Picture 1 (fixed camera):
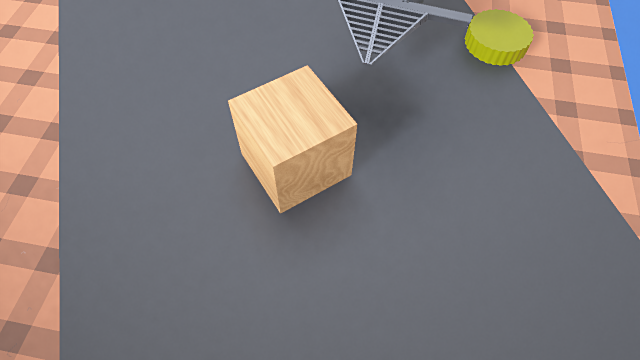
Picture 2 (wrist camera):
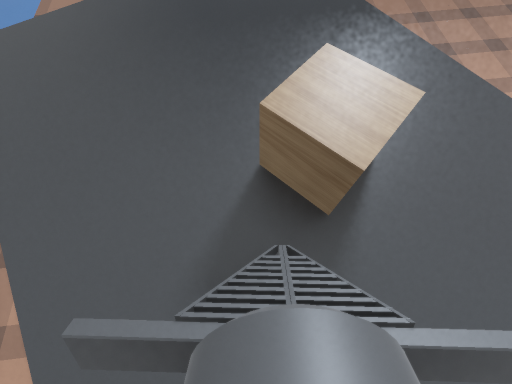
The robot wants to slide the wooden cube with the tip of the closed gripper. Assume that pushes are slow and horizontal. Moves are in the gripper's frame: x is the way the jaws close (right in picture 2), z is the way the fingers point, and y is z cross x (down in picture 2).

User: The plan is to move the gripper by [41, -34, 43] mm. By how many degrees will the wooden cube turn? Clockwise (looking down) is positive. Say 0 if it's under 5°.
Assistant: -17

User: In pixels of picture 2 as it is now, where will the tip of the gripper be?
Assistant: [352, 151]

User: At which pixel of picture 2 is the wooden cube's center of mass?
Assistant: [327, 134]
